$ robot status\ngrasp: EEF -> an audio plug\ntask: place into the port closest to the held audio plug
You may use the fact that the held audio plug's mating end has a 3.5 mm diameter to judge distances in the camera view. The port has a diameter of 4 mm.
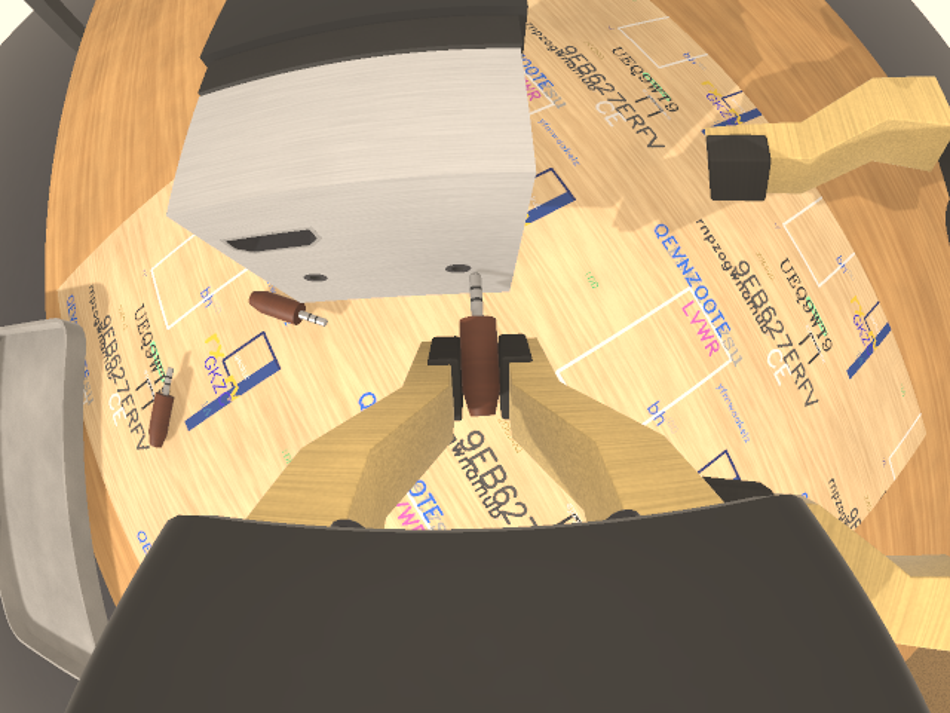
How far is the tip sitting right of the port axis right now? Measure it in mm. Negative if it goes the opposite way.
5
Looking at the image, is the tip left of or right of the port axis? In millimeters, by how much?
5 mm right
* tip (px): [475, 274]
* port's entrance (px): [458, 268]
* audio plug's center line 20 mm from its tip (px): [478, 341]
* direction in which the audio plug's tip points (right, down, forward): [-0.05, -0.98, 0.18]
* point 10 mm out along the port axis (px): [459, 302]
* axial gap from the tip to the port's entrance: 1 mm
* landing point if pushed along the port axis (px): [474, 269]
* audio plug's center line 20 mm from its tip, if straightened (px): [477, 342]
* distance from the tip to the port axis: 5 mm
